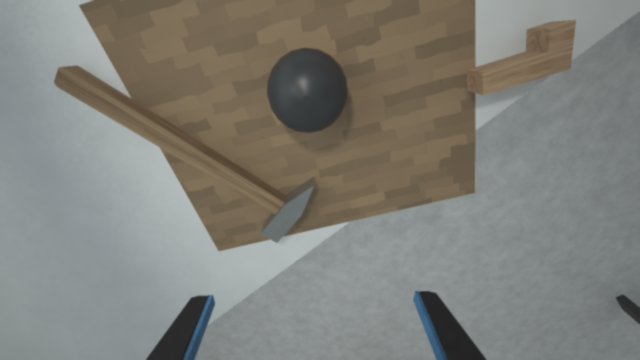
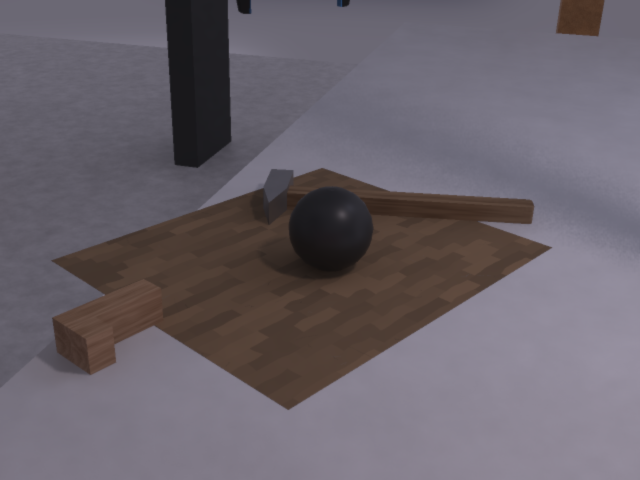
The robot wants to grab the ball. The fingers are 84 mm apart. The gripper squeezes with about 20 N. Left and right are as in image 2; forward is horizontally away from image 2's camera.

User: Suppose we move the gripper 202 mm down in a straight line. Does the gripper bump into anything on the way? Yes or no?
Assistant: No
